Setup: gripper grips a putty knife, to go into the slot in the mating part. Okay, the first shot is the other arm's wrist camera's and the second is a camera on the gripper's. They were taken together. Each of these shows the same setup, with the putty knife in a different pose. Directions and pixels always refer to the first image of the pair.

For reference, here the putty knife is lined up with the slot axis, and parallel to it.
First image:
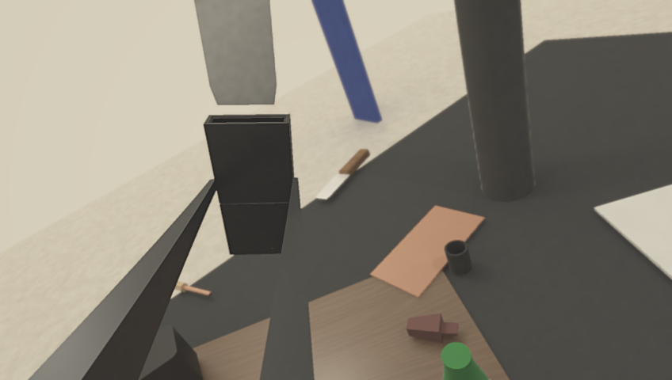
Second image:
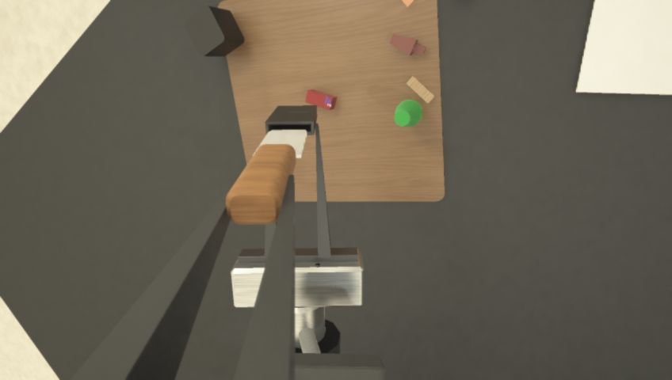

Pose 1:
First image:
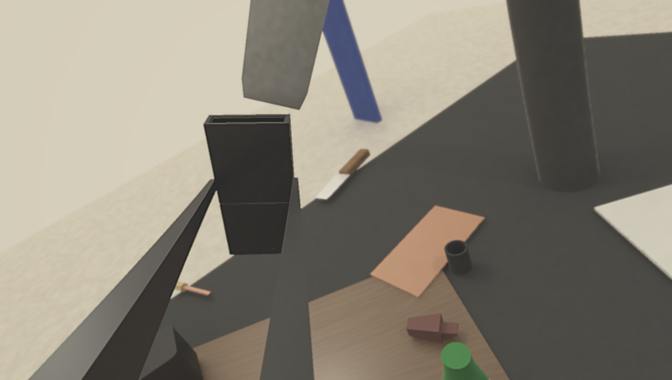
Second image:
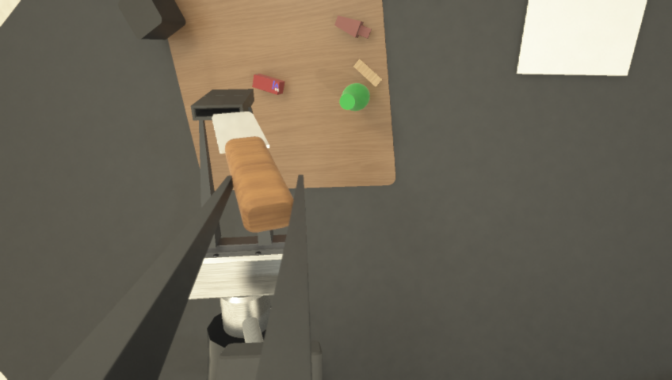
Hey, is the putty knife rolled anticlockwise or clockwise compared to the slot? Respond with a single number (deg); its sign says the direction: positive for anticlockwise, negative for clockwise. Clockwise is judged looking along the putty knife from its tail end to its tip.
0
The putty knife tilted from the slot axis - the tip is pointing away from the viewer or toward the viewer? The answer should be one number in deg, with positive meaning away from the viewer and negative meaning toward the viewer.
8
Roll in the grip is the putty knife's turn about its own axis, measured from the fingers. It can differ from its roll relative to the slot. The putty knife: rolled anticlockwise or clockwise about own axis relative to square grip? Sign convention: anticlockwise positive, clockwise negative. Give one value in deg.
-1
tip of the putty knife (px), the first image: [272, 103]
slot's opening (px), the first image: [248, 118]
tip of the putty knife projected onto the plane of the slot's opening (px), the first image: [273, 118]

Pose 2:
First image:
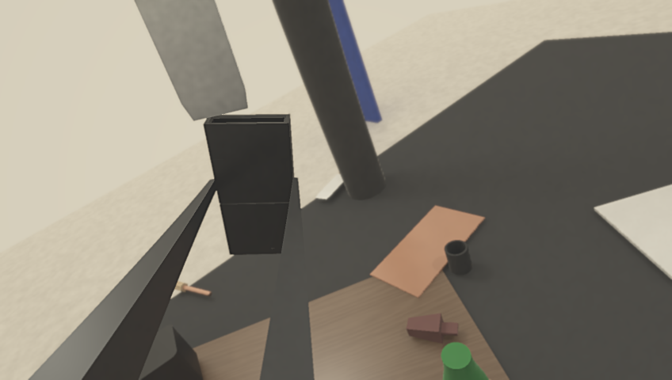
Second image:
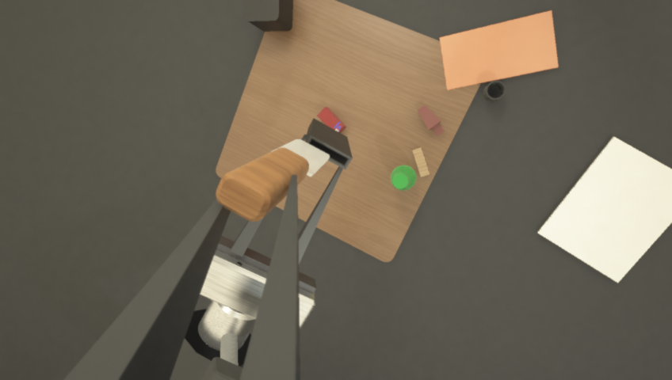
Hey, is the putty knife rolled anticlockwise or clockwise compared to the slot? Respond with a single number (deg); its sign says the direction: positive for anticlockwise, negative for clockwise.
3
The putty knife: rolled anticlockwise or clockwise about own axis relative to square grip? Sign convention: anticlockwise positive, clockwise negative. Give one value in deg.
-28
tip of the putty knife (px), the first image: [220, 114]
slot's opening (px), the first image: [248, 118]
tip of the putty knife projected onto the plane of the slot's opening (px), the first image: [221, 120]

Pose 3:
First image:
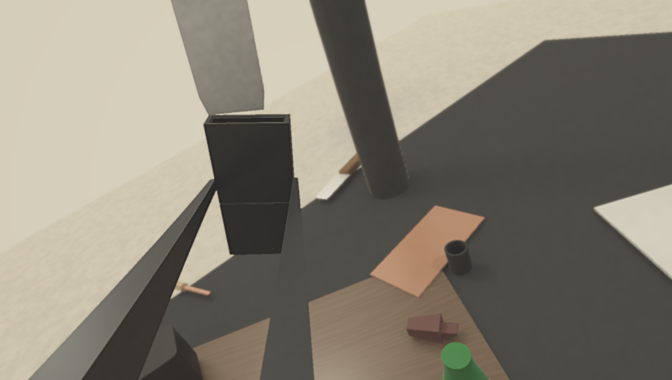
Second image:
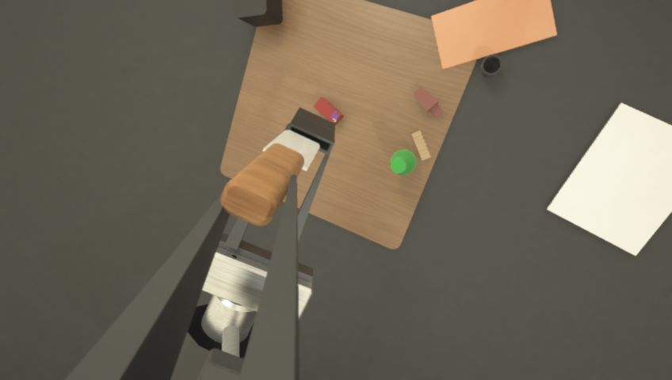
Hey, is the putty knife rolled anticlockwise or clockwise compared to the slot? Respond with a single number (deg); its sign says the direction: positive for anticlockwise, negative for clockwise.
0
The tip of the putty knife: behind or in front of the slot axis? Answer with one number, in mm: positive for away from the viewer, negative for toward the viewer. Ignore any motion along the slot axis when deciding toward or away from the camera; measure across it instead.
1.2
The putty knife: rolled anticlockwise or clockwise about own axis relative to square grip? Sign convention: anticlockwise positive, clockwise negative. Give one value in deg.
-25
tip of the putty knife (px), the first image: [236, 112]
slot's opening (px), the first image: [248, 118]
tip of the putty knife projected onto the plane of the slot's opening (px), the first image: [237, 118]

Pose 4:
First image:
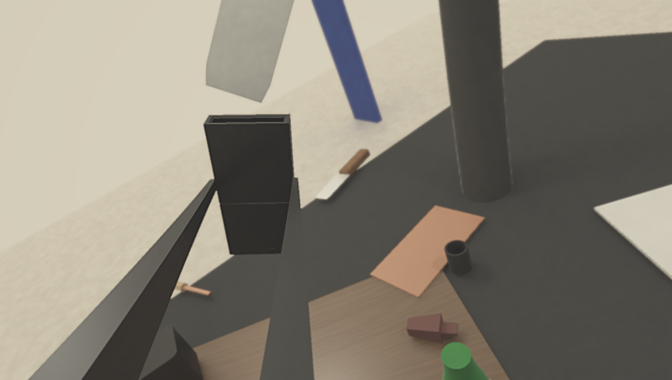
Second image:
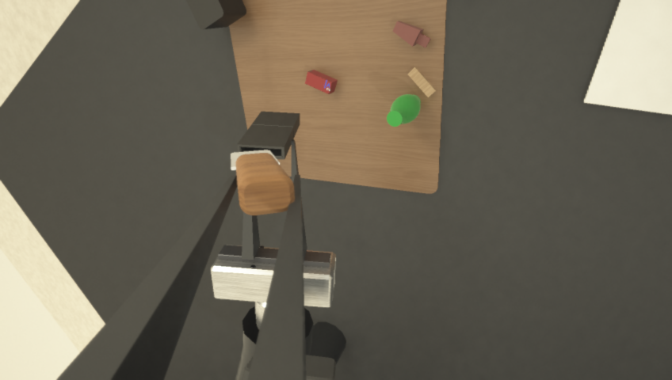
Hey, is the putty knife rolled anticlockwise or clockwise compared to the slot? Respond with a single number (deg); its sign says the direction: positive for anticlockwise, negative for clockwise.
3
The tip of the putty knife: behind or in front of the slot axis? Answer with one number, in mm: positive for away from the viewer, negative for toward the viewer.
5.1
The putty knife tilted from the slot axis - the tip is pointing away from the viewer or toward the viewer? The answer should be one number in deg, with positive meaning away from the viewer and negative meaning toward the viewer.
-15
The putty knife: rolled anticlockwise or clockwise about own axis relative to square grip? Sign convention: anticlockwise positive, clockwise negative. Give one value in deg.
2
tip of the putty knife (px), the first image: [233, 94]
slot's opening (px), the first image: [248, 118]
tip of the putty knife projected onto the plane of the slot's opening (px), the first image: [237, 115]
